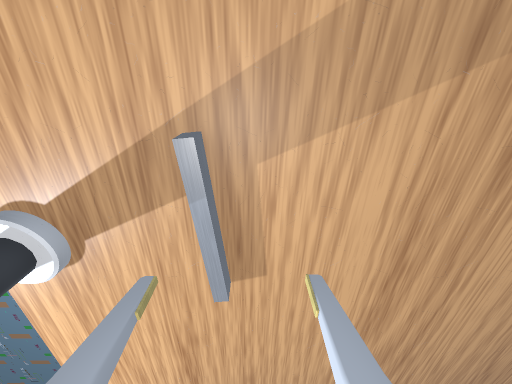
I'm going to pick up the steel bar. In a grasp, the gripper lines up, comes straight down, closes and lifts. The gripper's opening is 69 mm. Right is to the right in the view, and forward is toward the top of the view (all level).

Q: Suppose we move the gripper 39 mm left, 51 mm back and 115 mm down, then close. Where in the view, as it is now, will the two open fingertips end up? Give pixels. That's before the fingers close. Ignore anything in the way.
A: [174, 226] and [239, 226]

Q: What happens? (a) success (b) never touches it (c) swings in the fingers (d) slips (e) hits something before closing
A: a

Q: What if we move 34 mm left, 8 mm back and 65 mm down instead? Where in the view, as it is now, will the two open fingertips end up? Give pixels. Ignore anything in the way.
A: [149, 217] and [240, 216]

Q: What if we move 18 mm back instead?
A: [164, 304] and [301, 303]
